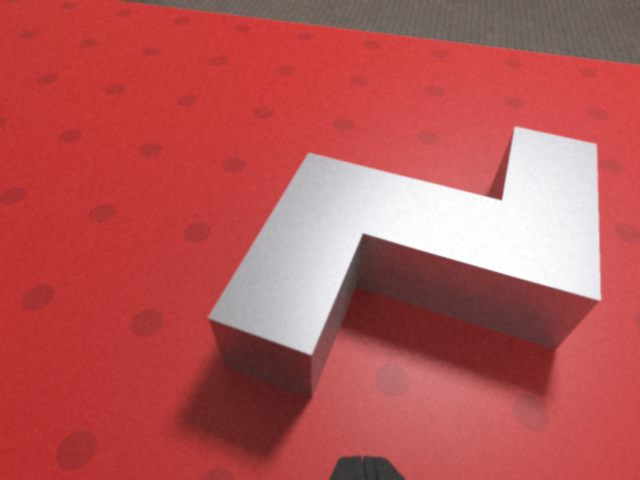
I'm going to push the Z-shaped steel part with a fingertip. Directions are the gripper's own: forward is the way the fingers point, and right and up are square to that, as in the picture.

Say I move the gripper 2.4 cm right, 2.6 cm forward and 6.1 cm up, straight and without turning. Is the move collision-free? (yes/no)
yes

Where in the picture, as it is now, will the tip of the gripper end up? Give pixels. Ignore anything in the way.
[446, 188]
